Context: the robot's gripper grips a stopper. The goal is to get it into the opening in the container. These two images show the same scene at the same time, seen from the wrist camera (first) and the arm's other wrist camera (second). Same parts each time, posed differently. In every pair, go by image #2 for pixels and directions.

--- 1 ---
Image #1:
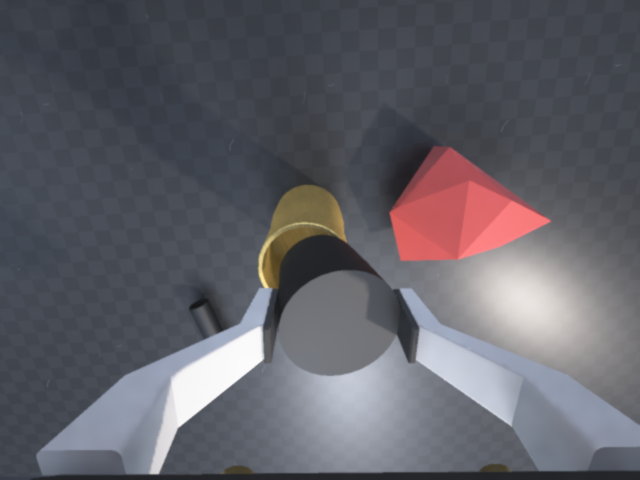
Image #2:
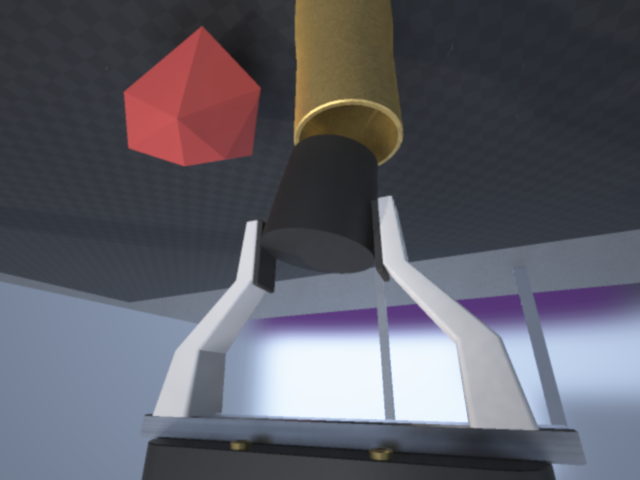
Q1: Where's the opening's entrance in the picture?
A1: (348, 142)
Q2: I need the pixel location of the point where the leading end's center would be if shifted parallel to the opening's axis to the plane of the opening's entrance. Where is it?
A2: (333, 148)

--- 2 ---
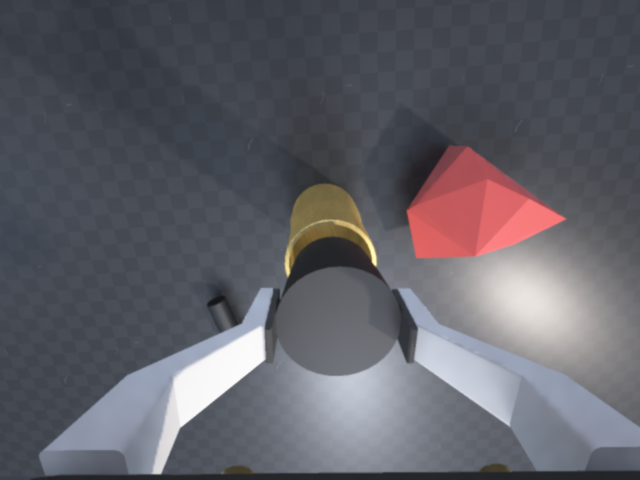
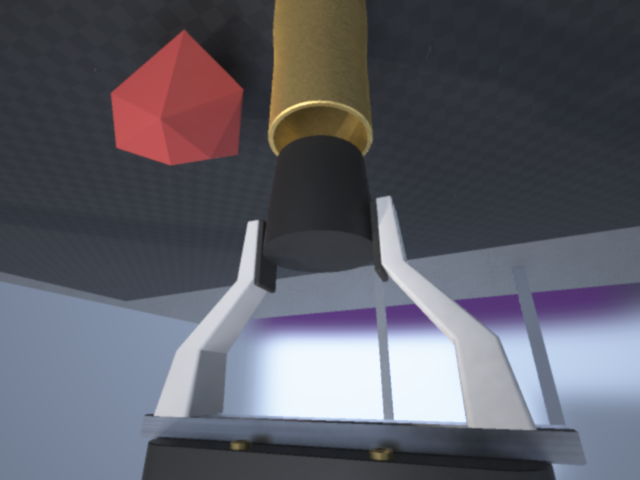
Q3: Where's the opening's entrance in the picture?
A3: (320, 142)
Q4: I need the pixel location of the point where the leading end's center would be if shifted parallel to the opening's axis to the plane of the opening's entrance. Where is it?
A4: (320, 142)

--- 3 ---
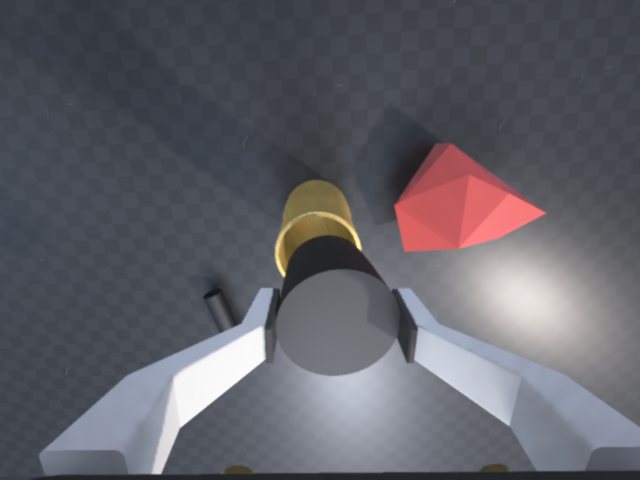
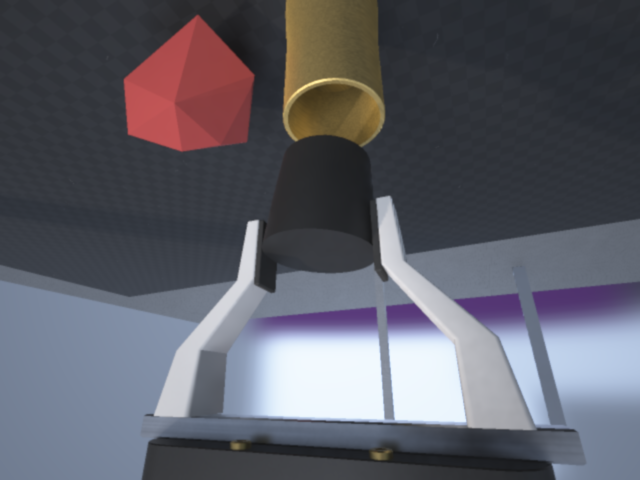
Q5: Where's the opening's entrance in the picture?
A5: (333, 121)
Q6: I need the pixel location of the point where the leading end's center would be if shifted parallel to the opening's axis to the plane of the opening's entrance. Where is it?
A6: (326, 123)

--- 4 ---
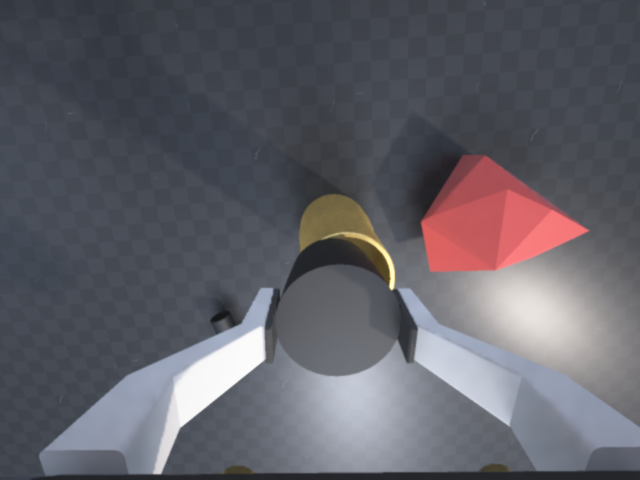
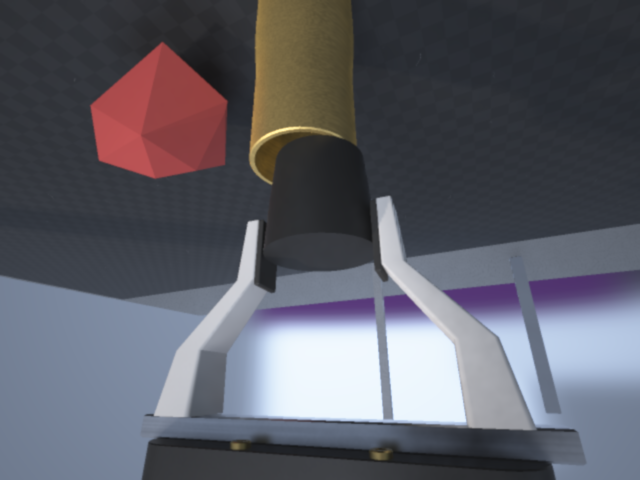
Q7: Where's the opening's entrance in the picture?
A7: (303, 164)
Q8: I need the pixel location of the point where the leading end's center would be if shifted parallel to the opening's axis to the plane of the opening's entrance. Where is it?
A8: (319, 163)

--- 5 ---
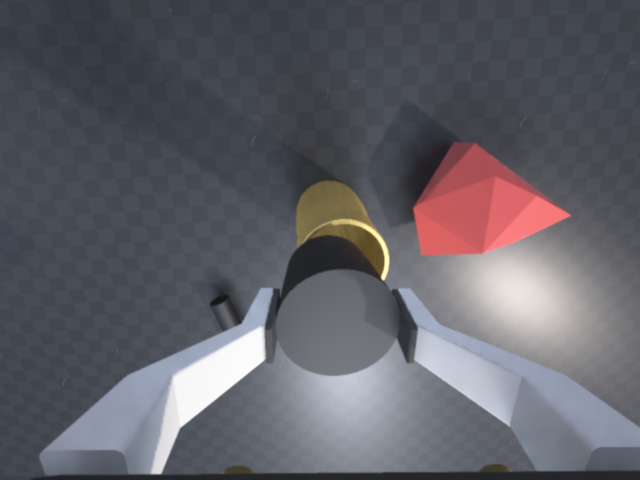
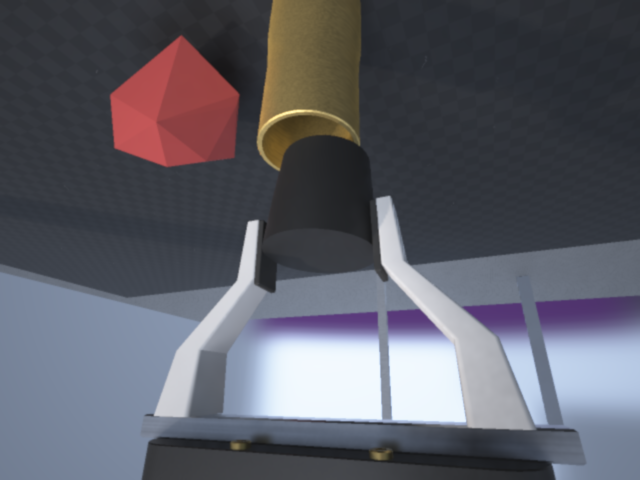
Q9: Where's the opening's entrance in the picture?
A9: (308, 149)
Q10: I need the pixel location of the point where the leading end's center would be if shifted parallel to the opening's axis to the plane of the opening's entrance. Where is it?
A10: (326, 146)

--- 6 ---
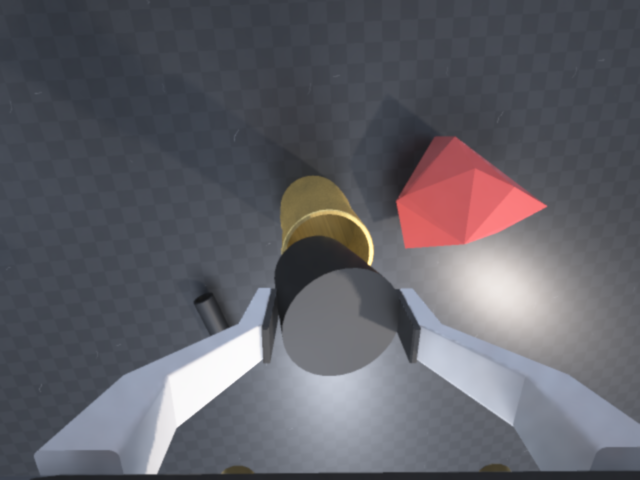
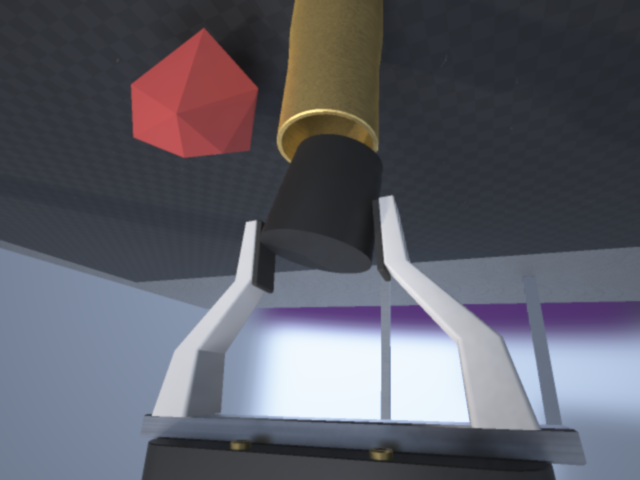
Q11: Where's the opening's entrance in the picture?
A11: (327, 147)
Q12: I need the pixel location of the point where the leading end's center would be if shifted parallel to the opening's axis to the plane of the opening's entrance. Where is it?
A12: (340, 139)
